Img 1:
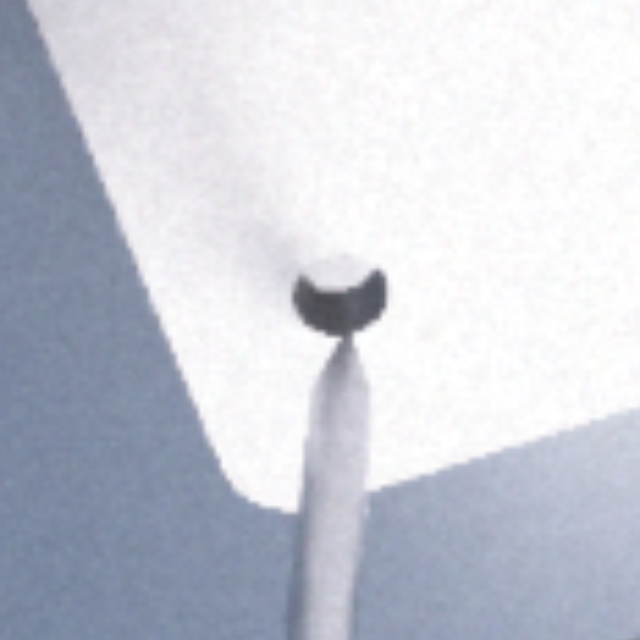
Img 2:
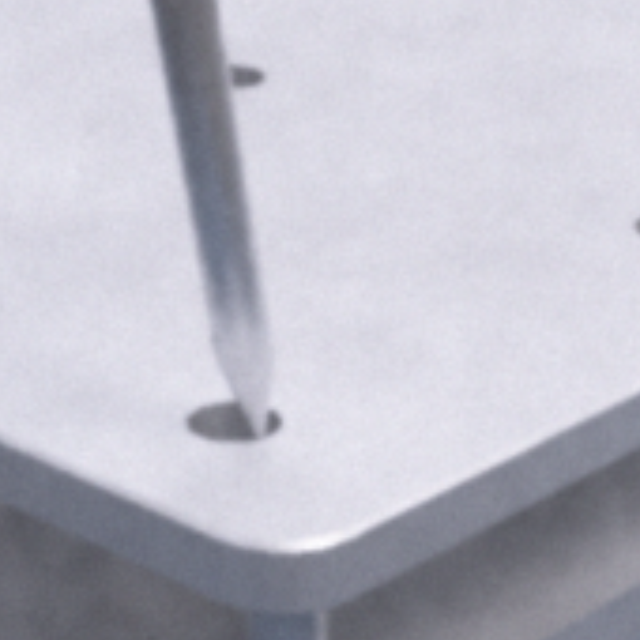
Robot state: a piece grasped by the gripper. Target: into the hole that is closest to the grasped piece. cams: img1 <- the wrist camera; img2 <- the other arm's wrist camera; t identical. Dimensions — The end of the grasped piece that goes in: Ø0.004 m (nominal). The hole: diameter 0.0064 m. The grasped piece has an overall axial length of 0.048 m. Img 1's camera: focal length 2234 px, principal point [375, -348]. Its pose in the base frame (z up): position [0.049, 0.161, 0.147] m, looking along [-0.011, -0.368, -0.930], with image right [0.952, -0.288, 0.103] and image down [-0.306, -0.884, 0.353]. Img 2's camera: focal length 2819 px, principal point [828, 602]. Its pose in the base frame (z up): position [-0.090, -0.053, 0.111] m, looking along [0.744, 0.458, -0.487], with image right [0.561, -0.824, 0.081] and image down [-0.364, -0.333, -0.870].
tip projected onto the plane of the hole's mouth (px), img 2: [259, 437]
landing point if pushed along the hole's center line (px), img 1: [346, 332]
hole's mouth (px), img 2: [234, 421]
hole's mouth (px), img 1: [341, 295]
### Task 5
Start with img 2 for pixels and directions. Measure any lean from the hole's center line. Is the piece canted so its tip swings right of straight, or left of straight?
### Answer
Right
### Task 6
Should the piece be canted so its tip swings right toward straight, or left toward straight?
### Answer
Left
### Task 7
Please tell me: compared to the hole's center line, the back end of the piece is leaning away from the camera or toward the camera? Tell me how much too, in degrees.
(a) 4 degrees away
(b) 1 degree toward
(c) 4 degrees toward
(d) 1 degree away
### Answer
c
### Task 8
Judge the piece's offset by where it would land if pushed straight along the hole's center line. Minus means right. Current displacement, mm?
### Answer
-1.7 mm
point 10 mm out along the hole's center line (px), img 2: [230, 283]
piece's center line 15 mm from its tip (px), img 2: [224, 231]
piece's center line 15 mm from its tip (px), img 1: [332, 495]
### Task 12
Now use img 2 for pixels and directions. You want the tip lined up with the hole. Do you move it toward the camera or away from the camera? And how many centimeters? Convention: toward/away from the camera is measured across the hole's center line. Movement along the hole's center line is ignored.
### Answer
0.24 cm away
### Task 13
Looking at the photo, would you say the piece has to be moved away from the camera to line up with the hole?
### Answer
Yes
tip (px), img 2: [259, 434]
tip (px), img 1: [347, 333]
